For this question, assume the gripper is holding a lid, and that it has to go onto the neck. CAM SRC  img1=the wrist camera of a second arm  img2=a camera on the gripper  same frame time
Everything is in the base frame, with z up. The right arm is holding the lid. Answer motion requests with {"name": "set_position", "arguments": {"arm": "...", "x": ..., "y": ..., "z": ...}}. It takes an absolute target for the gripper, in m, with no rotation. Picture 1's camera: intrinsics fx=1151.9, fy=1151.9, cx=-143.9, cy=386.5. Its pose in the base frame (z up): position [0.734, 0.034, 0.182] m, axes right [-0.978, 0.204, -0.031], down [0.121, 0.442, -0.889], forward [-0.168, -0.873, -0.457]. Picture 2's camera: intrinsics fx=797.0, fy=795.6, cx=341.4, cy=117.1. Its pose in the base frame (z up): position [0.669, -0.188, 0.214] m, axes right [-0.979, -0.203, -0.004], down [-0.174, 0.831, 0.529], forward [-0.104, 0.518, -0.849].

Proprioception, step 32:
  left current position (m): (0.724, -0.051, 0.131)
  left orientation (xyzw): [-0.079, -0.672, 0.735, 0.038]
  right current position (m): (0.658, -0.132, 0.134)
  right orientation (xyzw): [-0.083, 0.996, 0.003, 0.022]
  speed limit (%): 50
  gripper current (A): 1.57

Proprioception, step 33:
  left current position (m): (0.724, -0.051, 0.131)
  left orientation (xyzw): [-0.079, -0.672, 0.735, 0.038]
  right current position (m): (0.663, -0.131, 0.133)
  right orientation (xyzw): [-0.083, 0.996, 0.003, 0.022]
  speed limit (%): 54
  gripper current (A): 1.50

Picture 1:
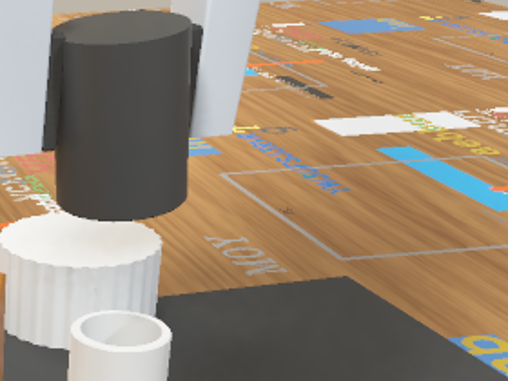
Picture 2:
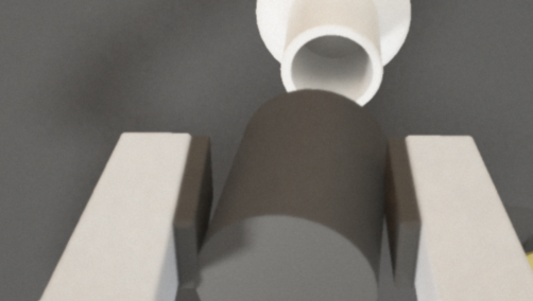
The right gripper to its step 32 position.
{"name": "set_position", "arguments": {"arm": "right", "x": 0.658, "y": -0.132, "z": 0.134}}

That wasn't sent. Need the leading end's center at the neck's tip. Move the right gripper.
{"name": "set_position", "arguments": {"arm": "right", "x": 0.661, "y": -0.131, "z": 0.110}}

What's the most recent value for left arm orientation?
[-0.079, -0.672, 0.735, 0.038]
